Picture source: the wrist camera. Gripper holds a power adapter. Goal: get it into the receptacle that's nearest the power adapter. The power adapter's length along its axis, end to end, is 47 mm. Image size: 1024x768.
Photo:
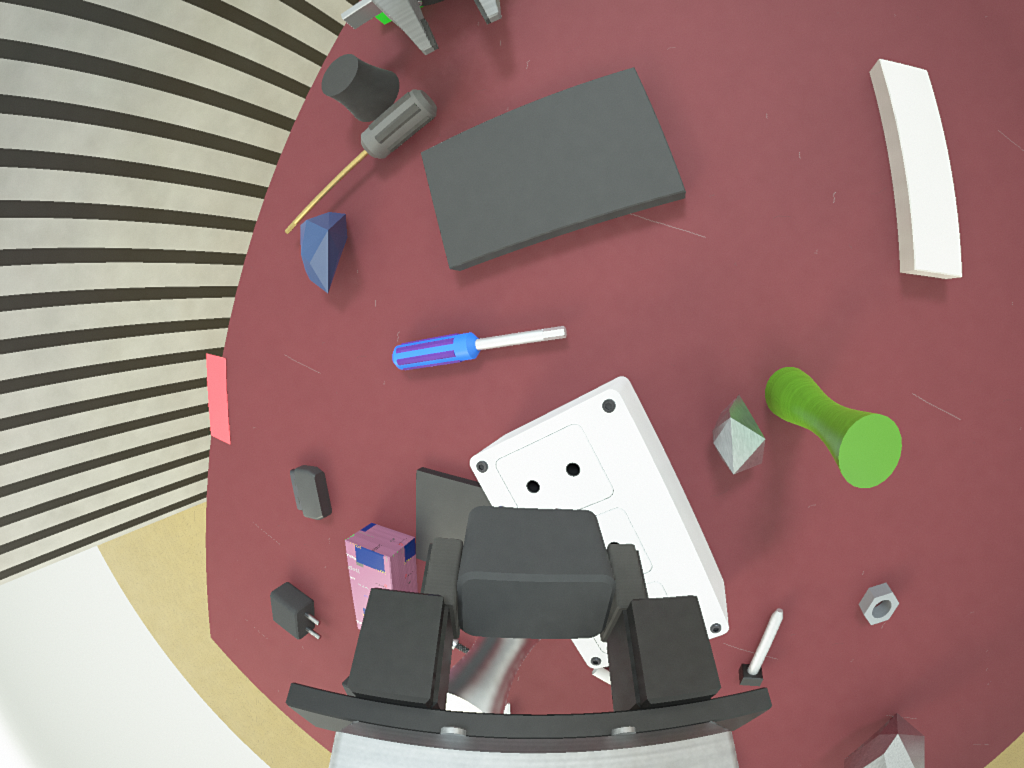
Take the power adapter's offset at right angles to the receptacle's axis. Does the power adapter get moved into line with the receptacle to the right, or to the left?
left

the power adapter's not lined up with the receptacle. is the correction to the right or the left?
to the left

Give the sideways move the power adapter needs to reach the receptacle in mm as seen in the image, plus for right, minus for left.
-1 mm

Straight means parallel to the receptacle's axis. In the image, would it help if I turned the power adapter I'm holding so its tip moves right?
Yes

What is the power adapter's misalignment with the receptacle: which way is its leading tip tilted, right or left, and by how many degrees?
Left, 20 degrees

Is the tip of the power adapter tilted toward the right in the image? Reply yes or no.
no

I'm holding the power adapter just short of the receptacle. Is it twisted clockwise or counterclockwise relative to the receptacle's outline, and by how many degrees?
Clockwise, 35 degrees.

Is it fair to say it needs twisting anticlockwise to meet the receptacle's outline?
Yes

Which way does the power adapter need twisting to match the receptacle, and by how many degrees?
Counterclockwise, 35°

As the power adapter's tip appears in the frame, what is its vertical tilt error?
Tip tilted up

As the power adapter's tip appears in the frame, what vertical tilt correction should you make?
Tip tilted down

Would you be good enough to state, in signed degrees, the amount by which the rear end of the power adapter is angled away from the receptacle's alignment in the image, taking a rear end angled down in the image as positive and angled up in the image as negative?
+8°
